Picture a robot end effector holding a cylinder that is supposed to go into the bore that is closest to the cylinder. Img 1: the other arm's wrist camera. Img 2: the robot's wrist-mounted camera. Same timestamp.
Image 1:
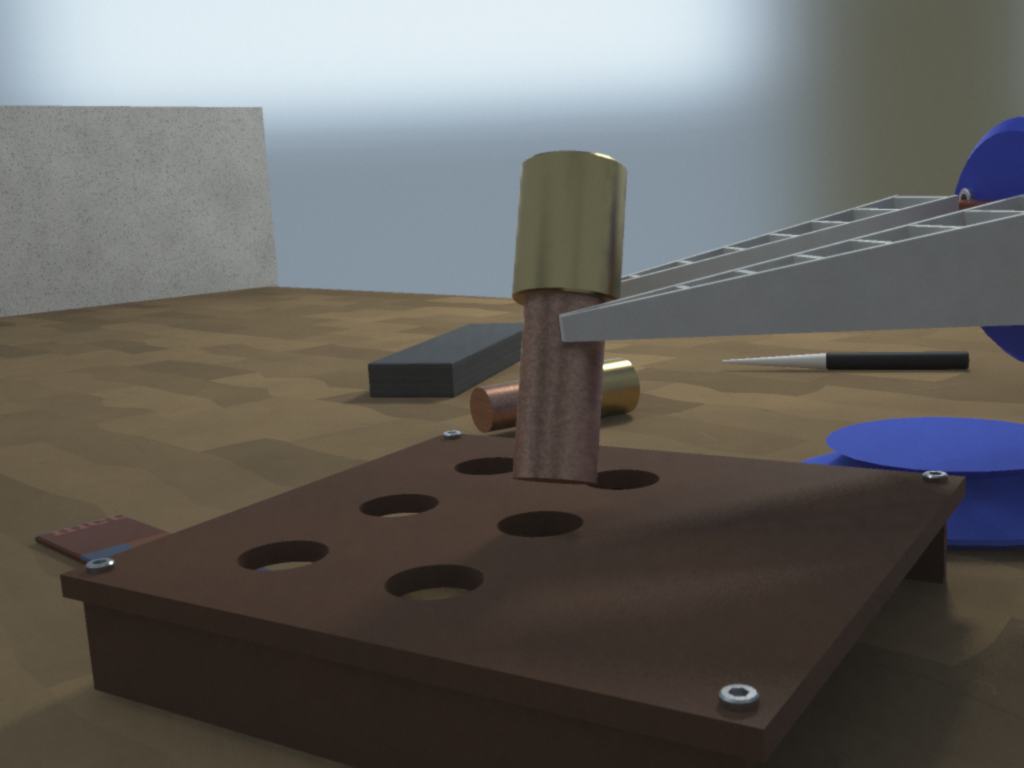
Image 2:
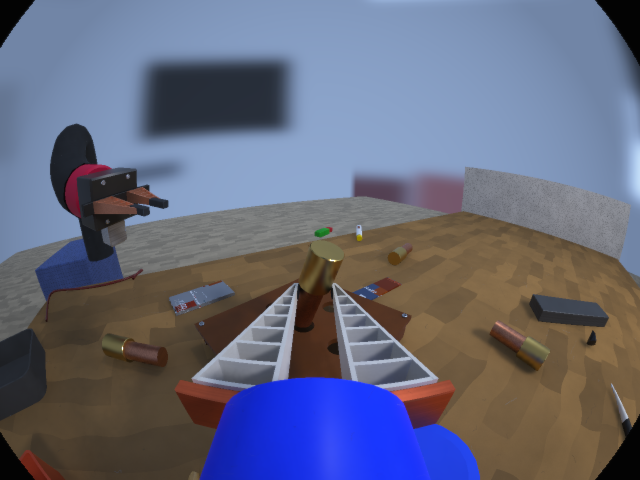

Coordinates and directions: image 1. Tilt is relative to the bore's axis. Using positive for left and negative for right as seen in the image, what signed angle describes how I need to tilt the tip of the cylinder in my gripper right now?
-7°
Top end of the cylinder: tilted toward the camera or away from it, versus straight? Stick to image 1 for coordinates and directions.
Away
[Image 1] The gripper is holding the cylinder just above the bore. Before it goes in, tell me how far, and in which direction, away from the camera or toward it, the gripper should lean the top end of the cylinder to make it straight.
18 degrees, toward the camera
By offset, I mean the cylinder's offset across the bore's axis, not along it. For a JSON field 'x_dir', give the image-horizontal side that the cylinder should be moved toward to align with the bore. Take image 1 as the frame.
left
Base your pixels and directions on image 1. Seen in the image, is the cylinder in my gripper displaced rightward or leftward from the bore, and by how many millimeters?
Rightward, 3.5 mm
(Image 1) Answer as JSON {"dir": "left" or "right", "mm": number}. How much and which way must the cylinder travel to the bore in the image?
{"dir": "left", "mm": 3.5}
